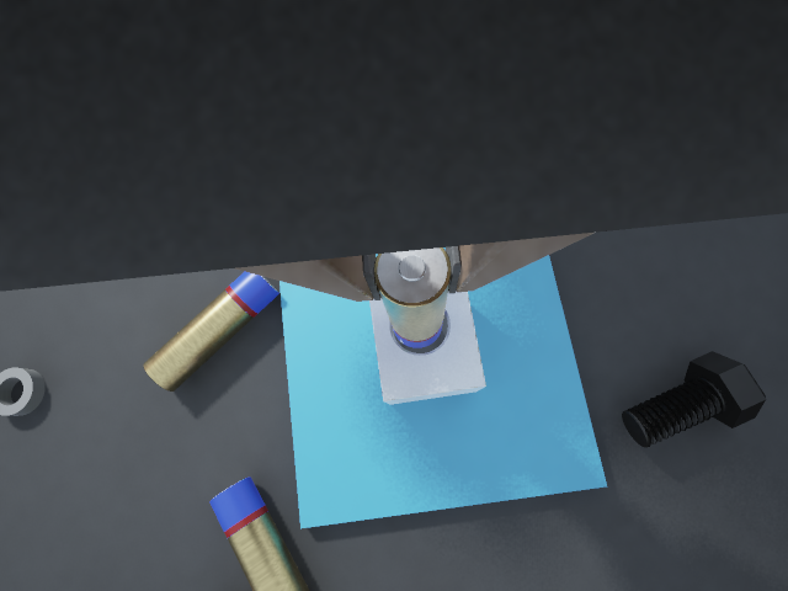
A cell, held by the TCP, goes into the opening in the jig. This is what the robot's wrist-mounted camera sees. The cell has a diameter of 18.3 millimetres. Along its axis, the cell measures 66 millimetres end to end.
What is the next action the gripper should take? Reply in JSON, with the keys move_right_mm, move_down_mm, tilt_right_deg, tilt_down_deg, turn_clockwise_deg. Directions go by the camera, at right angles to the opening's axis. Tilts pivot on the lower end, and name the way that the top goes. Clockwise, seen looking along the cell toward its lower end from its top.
{"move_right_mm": 0.9, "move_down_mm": 0.2, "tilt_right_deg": 0, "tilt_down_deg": 0, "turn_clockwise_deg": 0}
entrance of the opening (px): (419, 325)
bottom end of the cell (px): (417, 323)
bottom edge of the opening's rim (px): (420, 352)
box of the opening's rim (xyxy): [391, 298, 448, 352]
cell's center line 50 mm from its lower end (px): (413, 286)
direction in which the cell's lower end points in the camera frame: [0.09, 0.25, 0.96]
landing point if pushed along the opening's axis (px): (417, 324)
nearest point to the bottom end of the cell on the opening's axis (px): (419, 324)
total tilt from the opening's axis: 0°
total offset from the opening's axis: 0.9 mm
